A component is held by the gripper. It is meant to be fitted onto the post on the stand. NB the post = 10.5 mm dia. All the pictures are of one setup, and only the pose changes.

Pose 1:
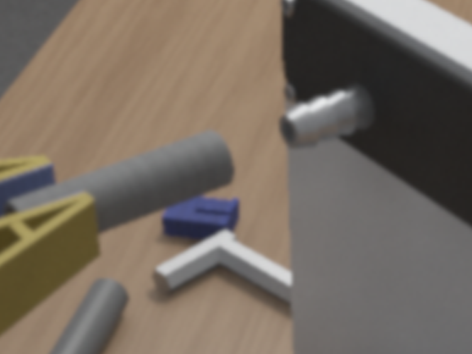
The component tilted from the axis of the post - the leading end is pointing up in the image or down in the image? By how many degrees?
0.0°
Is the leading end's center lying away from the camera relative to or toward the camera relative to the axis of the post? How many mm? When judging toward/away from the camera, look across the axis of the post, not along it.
0 mm
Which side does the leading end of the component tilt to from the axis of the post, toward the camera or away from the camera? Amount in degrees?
0.0°
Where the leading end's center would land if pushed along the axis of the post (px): (288, 132)
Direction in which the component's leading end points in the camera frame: [0.81, -0.37, 0.45]
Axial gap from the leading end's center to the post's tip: 19 mm

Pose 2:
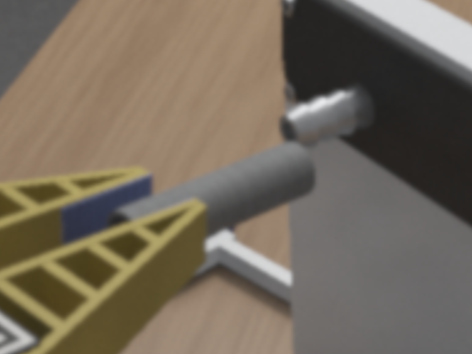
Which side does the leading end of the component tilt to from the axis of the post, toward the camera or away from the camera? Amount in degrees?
Away, 9.2°
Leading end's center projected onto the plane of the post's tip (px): (301, 166)
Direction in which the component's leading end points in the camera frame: [0.72, -0.38, 0.59]
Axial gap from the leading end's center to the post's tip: 1 mm
